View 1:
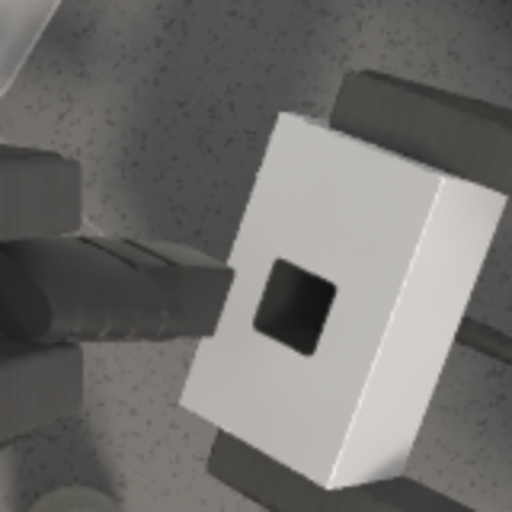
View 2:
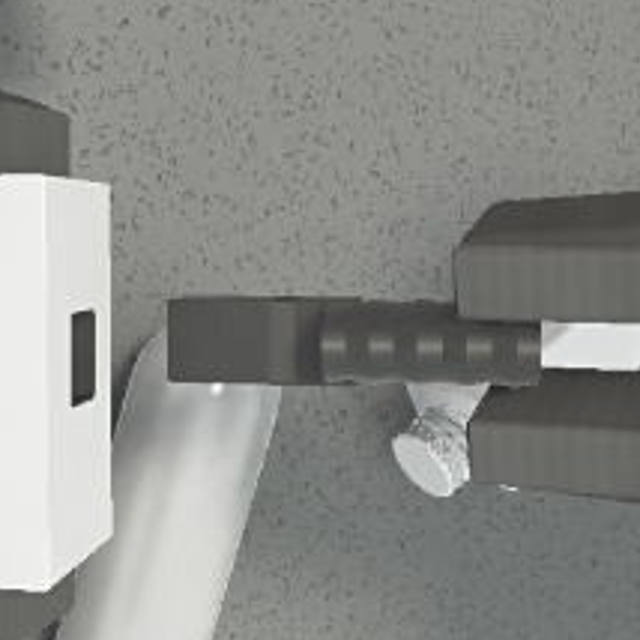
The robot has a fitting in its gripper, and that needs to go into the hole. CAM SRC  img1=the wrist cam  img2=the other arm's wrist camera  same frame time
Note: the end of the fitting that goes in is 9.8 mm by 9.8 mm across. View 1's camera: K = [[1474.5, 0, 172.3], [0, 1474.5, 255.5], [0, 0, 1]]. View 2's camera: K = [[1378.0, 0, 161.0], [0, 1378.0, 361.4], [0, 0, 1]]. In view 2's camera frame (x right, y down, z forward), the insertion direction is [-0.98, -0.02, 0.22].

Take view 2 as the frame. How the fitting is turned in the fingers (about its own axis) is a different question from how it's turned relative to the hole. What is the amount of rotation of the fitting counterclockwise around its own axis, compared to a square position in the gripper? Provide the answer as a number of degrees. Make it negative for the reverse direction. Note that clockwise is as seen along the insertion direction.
-19
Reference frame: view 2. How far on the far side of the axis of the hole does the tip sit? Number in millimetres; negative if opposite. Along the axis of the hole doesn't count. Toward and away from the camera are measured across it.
+9.3
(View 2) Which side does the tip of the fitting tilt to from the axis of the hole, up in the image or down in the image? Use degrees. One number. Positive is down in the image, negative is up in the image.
0
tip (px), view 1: (198, 290)
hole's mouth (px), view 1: (293, 307)
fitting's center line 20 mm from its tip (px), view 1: (102, 287)
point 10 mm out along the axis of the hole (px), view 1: (252, 306)
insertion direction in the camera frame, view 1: [0.59, 0.03, 0.81]
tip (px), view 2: (175, 337)
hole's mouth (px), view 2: (83, 357)
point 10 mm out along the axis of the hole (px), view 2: (169, 358)
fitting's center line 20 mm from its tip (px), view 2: (345, 340)
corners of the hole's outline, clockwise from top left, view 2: (70, 315), (94, 310), (95, 396), (70, 406)
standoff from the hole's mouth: 8.7 mm
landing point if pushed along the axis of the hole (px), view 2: (104, 336)
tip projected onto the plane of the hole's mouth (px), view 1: (235, 291)
